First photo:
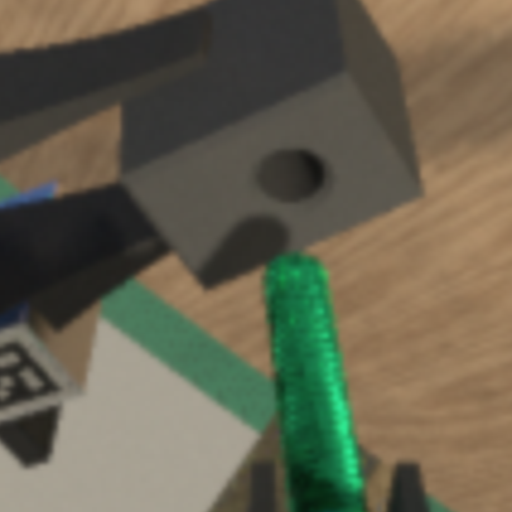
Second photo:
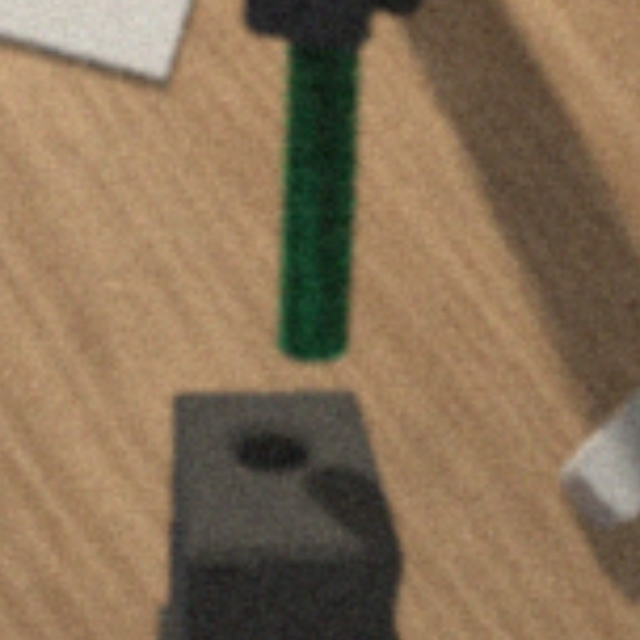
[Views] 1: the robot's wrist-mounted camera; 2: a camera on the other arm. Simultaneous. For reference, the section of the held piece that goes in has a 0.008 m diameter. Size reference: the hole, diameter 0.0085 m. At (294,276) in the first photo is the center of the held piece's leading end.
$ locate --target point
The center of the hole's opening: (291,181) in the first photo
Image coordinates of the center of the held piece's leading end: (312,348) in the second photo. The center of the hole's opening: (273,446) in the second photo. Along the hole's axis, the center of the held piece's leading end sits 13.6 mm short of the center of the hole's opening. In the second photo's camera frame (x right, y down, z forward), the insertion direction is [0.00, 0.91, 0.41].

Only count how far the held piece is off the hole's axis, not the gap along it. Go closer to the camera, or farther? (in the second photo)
Farther.

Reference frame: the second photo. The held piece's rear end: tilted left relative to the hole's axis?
Yes

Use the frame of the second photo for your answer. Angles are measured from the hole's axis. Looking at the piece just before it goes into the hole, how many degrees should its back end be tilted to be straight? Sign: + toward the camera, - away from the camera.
+3°

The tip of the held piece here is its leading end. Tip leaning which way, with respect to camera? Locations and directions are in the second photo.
Toward the camera.

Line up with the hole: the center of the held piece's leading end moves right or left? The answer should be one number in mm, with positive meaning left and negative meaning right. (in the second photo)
3

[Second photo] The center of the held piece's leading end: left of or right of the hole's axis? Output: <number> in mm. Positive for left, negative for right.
-3
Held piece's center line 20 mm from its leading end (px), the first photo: (311,391)
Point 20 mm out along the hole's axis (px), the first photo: (300,289)
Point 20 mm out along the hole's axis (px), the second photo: (284,285)
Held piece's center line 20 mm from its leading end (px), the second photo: (319,166)
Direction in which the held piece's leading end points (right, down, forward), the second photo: [0.02, 0.93, 0.35]
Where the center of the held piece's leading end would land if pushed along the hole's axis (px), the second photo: (303,456)
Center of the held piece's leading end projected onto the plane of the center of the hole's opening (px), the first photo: (288,204)

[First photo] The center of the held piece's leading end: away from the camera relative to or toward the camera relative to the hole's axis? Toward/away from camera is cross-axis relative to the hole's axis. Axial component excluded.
Away

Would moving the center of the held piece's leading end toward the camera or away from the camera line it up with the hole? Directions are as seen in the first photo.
Toward
